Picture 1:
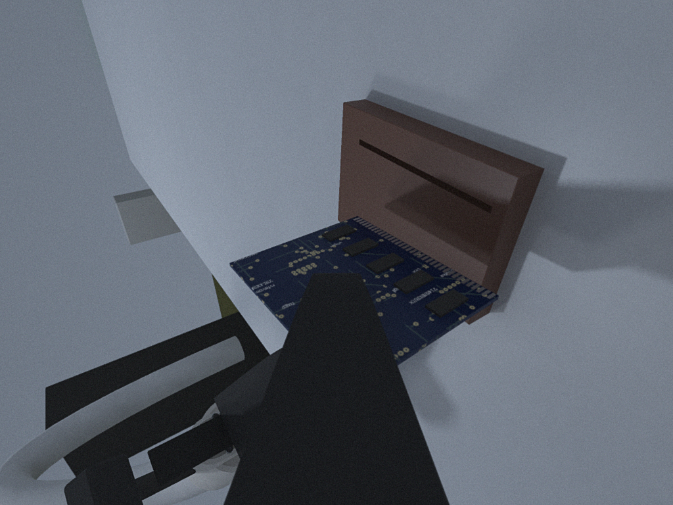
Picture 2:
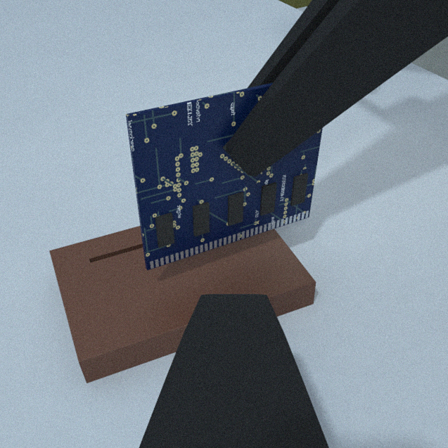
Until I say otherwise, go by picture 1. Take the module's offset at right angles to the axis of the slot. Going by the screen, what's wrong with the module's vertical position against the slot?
It's low
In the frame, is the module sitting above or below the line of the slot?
Below
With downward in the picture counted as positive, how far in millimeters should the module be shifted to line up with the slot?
-29.6 mm
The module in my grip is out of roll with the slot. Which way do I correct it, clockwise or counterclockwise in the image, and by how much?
Clockwise, by 5°.
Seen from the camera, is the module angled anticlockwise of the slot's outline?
Yes
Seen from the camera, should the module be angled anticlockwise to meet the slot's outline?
No
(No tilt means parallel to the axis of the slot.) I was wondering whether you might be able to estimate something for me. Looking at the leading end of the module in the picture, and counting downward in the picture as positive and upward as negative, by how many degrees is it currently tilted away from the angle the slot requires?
-2°
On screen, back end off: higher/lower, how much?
Lower, 2°
